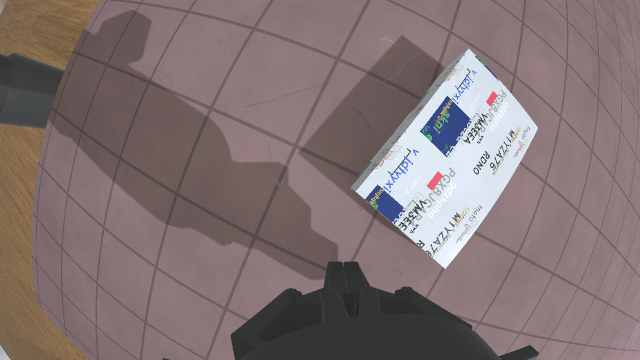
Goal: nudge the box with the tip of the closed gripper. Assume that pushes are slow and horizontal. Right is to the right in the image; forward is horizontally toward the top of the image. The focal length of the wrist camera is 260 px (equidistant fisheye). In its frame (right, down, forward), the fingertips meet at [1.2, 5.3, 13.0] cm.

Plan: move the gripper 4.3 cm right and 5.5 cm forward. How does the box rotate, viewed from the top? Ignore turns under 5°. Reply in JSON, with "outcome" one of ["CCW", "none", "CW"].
{"outcome": "none"}

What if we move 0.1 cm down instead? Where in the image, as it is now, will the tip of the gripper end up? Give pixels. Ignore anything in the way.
[342, 279]

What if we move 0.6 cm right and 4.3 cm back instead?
[349, 342]

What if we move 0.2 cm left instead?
[338, 280]
